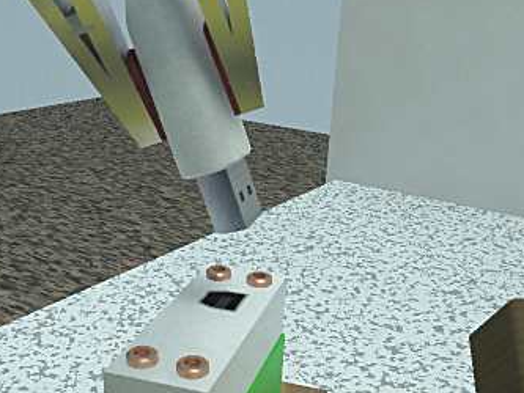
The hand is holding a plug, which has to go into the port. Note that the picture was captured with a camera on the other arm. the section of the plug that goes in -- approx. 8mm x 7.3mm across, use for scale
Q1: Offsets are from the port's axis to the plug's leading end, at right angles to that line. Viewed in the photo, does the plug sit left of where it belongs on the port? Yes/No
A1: No
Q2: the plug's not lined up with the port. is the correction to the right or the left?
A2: to the left
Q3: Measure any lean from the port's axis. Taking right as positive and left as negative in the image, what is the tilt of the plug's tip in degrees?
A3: 21°
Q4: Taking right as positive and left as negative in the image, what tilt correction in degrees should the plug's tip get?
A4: -21°
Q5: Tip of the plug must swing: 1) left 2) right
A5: 1
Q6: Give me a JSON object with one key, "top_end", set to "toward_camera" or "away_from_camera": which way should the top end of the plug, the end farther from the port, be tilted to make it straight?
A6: {"top_end": "toward_camera"}
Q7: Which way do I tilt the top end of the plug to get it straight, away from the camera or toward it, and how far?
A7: Toward the camera, 4 degrees
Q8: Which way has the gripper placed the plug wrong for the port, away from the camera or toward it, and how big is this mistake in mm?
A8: Toward the camera, 4.0 mm.
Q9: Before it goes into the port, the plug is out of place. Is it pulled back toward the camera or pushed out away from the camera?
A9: Pulled back
